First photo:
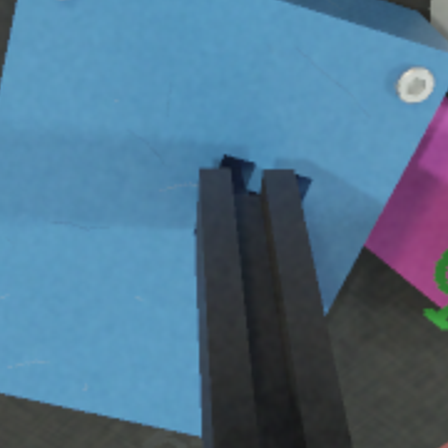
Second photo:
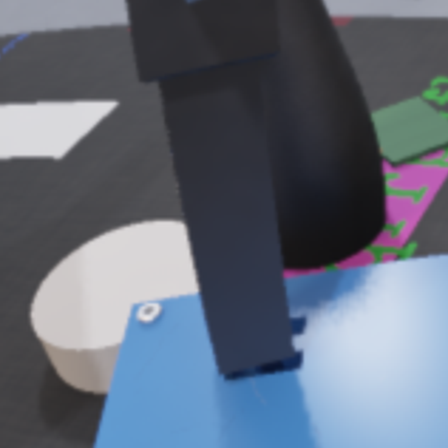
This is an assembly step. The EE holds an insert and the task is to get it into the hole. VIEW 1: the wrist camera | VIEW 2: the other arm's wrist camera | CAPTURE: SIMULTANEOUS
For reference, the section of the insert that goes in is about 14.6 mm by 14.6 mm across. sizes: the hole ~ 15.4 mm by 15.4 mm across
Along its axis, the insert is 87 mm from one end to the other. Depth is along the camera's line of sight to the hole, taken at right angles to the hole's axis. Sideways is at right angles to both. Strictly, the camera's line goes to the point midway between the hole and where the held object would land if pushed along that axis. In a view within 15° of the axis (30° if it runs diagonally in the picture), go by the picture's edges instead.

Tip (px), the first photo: (242, 206)
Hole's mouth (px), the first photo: (251, 207)
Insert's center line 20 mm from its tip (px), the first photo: (251, 287)
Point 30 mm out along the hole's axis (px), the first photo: (276, 312)
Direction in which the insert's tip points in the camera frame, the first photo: [0.04, -0.68, 0.73]
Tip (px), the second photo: (249, 342)
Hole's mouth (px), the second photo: (265, 347)
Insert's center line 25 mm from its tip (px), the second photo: (230, 233)
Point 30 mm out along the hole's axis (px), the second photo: (224, 221)
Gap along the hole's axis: 4 mm
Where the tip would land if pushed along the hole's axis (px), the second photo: (255, 358)
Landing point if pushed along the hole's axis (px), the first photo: (239, 194)

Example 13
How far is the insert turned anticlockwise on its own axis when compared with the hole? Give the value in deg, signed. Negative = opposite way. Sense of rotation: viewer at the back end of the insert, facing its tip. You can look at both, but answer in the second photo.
17

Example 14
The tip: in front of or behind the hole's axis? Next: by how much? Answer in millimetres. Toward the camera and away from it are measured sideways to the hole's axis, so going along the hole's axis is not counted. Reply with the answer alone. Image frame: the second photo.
In front, 2 mm

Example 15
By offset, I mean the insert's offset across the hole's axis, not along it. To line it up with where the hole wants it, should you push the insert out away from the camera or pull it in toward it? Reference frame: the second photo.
Push out

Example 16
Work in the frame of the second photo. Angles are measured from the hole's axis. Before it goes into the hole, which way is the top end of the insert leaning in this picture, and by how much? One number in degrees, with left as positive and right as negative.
-7°

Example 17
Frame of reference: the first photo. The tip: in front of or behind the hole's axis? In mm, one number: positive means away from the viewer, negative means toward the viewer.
-3

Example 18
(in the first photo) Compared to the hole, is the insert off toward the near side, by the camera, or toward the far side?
Toward the near side, 3 mm.

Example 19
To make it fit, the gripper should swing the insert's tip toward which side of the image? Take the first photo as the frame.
Left

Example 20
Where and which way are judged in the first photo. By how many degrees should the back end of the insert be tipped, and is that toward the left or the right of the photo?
3°, toward the right.
